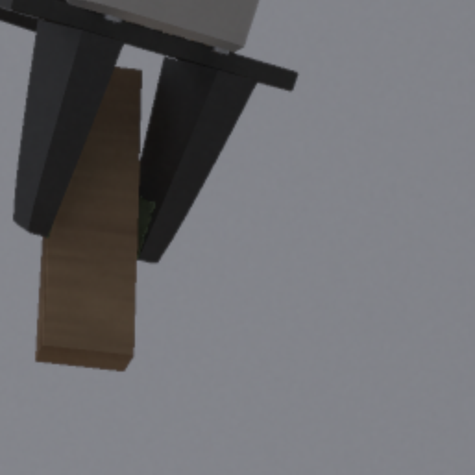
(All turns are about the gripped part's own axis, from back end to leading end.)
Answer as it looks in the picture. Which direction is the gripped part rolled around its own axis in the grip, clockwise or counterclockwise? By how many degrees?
Counterclockwise, 17 degrees
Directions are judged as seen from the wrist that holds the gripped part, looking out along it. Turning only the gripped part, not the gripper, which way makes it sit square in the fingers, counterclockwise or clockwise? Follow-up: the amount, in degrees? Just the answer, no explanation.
Counterclockwise, 17 degrees
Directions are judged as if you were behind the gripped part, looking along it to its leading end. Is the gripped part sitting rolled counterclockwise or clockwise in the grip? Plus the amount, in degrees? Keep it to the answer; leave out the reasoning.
Clockwise, 17 degrees
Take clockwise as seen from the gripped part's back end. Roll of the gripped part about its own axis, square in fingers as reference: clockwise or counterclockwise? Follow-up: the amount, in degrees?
Clockwise, 17 degrees
